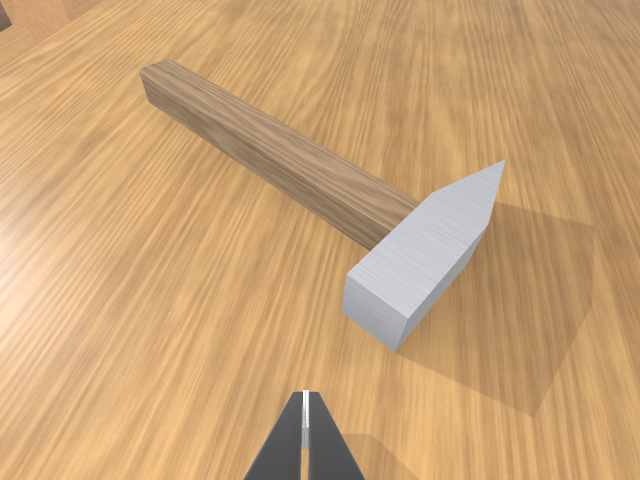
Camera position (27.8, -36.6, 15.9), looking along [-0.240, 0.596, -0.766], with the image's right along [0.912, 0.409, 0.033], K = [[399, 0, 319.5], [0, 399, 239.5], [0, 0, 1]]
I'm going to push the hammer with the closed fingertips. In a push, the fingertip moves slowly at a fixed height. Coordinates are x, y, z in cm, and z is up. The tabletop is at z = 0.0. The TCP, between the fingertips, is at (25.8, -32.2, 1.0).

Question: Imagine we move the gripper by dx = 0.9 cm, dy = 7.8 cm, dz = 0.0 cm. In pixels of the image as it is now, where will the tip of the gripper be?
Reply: (394, 256)

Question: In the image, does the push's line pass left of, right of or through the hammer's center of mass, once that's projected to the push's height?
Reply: Through it

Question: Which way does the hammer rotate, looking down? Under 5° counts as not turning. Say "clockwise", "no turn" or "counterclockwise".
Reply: no turn
